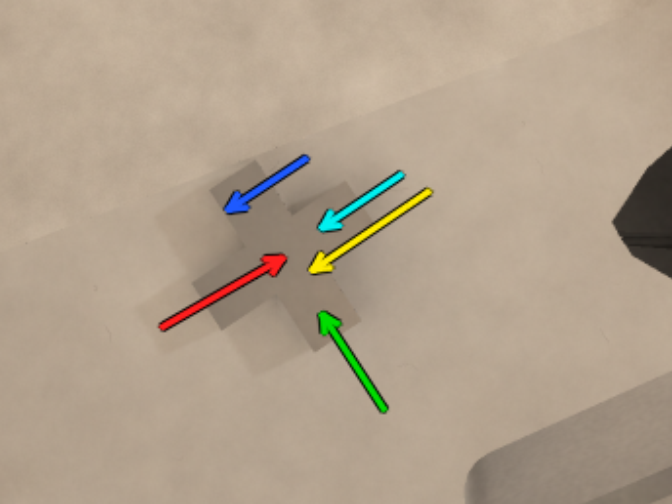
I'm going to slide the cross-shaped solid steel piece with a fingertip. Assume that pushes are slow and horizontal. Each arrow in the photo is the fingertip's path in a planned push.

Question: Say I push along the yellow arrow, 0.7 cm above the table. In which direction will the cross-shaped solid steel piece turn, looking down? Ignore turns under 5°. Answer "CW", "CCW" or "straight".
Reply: CW
